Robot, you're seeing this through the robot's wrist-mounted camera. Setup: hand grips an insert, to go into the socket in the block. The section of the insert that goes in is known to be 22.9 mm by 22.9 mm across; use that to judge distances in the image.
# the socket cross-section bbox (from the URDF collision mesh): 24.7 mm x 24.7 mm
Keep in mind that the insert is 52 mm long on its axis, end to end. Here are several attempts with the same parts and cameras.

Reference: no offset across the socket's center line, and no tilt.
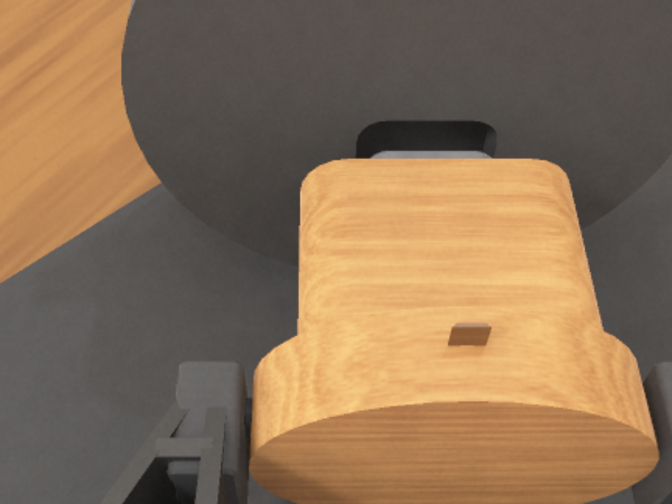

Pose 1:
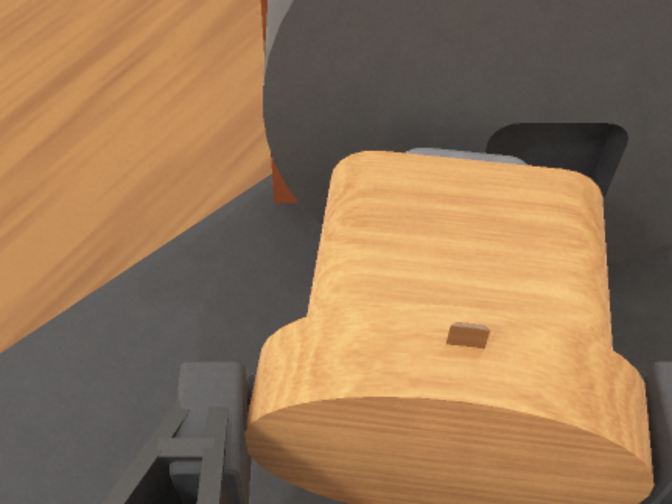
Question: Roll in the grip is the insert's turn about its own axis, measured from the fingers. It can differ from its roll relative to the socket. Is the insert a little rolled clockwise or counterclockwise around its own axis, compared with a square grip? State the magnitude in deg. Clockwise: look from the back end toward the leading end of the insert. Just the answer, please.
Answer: 0.0°

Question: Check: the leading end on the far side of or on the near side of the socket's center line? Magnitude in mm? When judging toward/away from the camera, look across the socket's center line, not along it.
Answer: 5.7 mm to the near side

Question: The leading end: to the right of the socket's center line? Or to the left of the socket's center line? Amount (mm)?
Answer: 16.1 mm left

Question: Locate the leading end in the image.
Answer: (458, 194)

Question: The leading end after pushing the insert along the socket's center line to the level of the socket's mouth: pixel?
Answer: (455, 169)

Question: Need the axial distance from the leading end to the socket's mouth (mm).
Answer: 6.1

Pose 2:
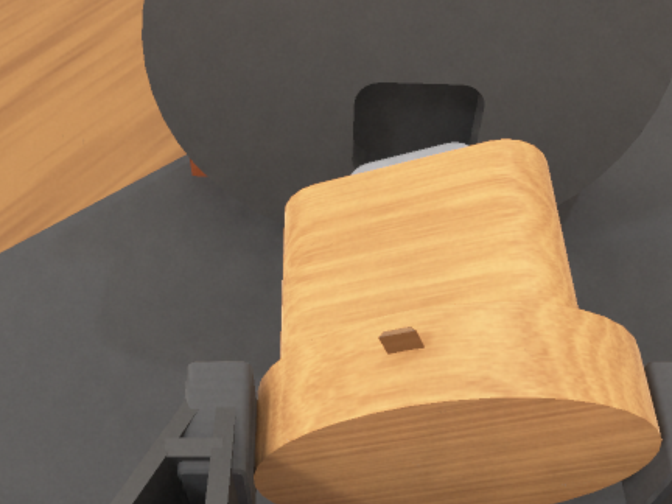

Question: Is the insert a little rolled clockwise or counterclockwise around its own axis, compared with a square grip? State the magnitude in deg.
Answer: 20.1° counterclockwise

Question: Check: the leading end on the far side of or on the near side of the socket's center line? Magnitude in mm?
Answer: 3.8 mm to the near side

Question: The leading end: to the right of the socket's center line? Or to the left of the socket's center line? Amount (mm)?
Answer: 0.8 mm right

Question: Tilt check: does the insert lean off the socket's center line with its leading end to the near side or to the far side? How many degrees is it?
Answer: 3.7° to the near side

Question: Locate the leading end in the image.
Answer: (422, 193)

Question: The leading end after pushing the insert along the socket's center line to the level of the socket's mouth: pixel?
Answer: (419, 119)

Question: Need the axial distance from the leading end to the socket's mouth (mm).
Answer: 20.3

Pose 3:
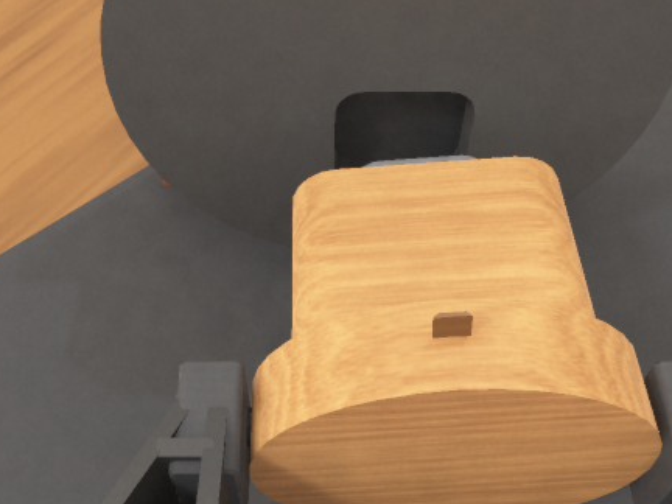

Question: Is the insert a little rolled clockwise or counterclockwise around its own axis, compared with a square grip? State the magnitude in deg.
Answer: 4.8° counterclockwise

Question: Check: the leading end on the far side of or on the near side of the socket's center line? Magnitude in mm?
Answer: 4.7 mm to the far side

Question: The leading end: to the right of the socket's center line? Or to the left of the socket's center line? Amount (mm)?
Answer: 2.3 mm right

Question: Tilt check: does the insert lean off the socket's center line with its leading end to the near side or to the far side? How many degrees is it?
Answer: 2.1° to the far side

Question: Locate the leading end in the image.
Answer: (419, 202)

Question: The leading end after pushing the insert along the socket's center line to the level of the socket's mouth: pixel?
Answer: (415, 160)

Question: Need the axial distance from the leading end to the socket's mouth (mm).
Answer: 10.5

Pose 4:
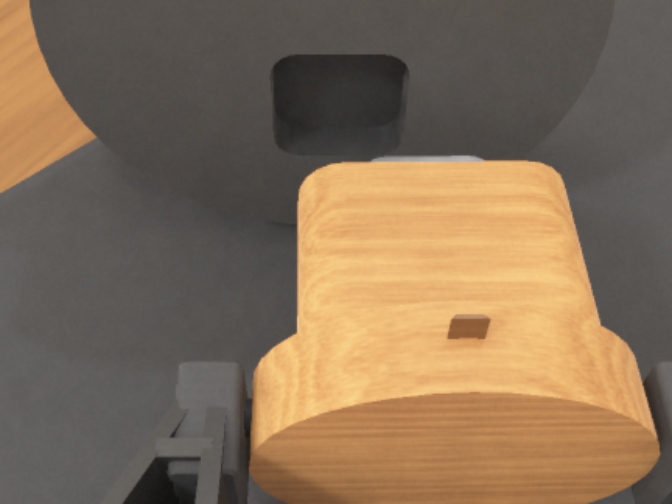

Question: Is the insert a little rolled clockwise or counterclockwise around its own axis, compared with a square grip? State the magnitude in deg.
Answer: 0.0°

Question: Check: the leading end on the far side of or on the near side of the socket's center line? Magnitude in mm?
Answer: 8.7 mm to the far side

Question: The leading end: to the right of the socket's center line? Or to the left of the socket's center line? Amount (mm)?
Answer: 14.0 mm right

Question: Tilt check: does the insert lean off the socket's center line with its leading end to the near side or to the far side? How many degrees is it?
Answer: 2.5° to the far side

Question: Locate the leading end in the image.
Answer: (421, 200)

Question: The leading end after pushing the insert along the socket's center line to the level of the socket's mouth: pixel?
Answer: (415, 136)

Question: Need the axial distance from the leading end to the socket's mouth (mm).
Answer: 16.0

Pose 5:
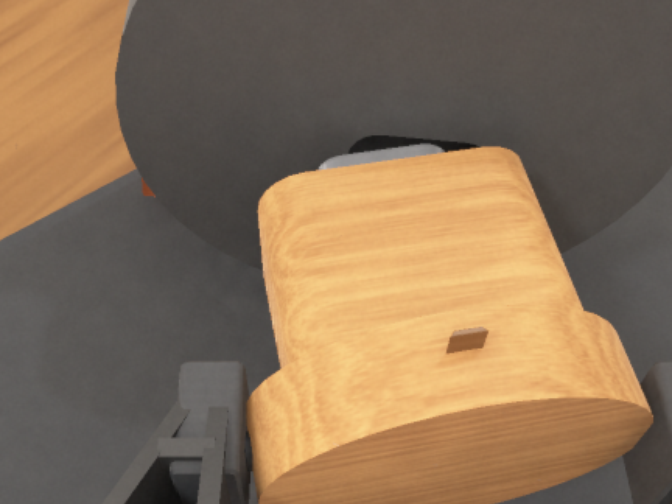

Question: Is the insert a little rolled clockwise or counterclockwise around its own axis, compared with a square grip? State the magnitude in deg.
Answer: 0.2° clockwise

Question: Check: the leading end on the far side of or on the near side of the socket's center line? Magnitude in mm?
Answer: 3.4 mm to the near side

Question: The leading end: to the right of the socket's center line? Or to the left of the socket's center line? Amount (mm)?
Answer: 5.7 mm left

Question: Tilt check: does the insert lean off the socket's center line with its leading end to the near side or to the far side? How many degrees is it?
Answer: 3.3° to the near side

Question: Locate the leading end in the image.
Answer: (377, 191)

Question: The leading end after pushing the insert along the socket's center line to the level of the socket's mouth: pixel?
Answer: (376, 177)

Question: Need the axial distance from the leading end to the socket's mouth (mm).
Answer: 3.4

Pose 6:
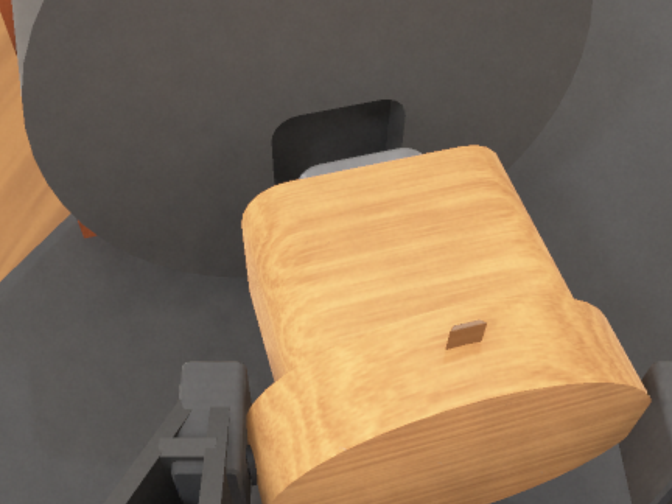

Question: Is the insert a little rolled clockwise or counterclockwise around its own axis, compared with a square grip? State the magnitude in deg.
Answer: 0.0°

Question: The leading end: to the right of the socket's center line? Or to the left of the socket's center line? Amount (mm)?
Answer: 0.5 mm right

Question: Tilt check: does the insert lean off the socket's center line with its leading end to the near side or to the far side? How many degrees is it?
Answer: 0.0°

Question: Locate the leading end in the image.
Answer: (357, 198)

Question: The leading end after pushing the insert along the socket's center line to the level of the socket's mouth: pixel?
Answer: (341, 157)

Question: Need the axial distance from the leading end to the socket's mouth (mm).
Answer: 10.5

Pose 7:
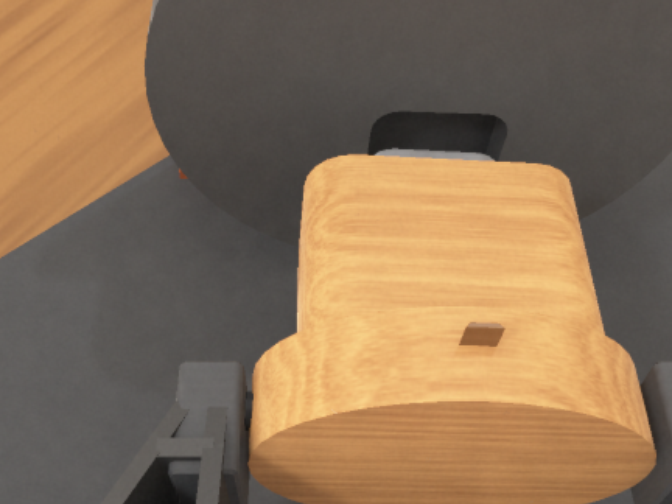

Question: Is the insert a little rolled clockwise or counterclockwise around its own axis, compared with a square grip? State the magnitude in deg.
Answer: 4.0° clockwise

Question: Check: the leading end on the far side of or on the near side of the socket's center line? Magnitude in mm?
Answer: 2.6 mm to the near side

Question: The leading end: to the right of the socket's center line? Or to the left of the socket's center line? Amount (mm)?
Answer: 2.0 mm left

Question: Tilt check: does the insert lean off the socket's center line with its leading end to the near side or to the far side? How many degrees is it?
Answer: 2.2° to the far side

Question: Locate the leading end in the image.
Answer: (424, 193)

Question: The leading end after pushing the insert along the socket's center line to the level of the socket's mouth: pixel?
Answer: (420, 151)

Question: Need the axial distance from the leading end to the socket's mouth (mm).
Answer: 9.9
